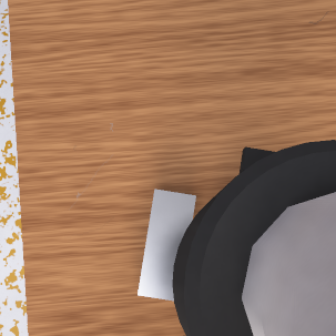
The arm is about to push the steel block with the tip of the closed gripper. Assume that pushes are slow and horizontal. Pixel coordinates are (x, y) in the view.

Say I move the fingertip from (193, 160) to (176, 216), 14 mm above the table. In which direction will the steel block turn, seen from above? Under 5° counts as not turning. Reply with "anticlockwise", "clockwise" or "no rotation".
no rotation
